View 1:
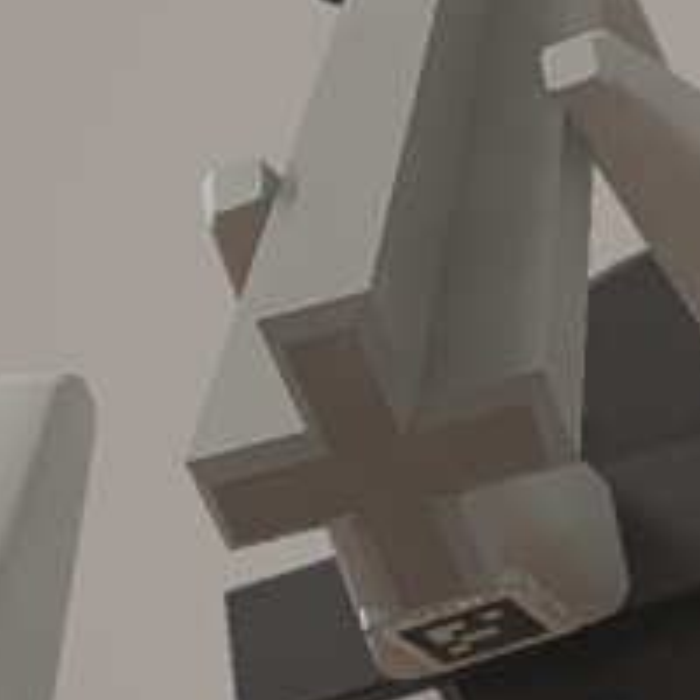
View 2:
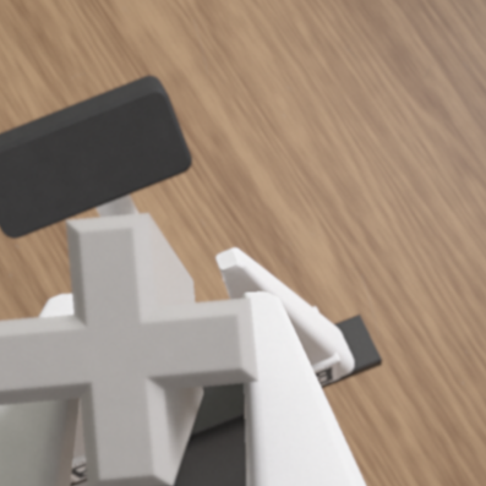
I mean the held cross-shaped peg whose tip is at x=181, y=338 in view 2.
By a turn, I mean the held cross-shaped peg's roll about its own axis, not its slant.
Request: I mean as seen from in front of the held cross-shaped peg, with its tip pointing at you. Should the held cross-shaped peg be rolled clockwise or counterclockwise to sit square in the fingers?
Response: Counterclockwise
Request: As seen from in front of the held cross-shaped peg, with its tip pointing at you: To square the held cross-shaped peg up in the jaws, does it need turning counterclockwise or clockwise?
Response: Counterclockwise
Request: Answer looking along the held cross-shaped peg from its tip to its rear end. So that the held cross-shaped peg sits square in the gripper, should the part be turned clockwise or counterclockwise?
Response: Counterclockwise
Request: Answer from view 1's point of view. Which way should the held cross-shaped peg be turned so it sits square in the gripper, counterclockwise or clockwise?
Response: Counterclockwise
